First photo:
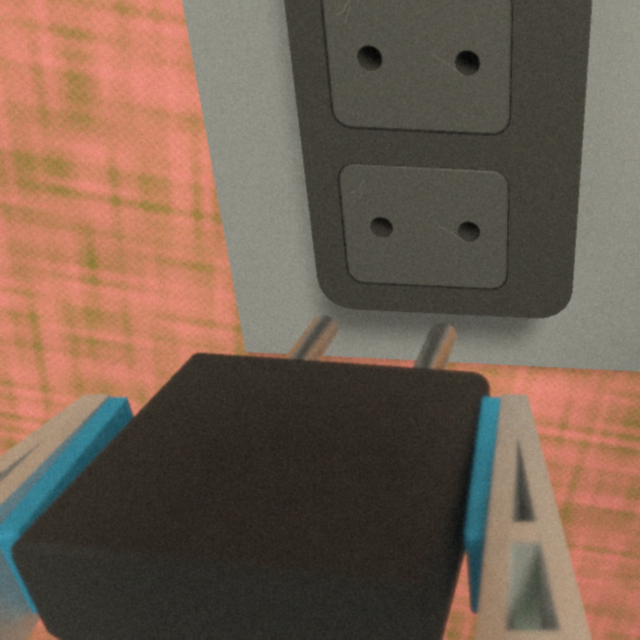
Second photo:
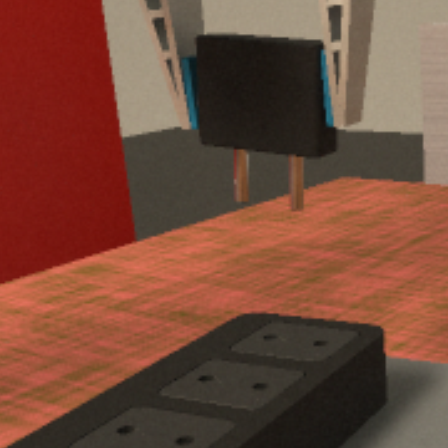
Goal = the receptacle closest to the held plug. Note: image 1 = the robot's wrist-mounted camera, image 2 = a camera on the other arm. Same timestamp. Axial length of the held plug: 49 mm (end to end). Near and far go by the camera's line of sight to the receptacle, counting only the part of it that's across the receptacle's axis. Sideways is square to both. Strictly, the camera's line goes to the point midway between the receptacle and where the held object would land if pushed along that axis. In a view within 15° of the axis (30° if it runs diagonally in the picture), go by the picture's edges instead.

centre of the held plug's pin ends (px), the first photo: (384, 329)
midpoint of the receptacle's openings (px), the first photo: (425, 229)
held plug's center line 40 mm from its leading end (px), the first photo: (265, 537)
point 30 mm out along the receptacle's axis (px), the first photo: (395, 302)
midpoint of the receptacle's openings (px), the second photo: (295, 340)
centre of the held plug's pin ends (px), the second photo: (269, 205)
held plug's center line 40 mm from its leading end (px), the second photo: (267, 71)
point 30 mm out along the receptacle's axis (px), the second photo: (287, 251)
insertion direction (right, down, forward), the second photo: [0.04, 0.94, 0.33]
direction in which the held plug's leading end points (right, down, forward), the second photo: [-0.04, 0.93, 0.37]
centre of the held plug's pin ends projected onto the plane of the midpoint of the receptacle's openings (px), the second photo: (282, 344)
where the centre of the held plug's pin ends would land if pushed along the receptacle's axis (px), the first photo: (434, 208)
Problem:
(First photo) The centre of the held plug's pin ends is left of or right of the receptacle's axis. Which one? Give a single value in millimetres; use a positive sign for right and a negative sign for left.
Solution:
0
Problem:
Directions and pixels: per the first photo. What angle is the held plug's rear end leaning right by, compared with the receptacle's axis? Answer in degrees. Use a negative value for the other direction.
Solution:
-4.7
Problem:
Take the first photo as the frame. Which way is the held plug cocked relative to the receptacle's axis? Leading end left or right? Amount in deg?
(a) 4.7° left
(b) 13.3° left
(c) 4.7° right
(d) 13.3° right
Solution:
c
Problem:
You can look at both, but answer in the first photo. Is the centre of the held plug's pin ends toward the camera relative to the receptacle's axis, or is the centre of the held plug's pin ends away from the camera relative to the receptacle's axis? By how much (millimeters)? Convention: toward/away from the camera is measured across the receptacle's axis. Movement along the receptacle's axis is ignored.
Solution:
toward, 5 mm
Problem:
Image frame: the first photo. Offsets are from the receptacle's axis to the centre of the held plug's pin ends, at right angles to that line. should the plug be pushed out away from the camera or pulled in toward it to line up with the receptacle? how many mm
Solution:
pushed out away from the camera, 5 mm
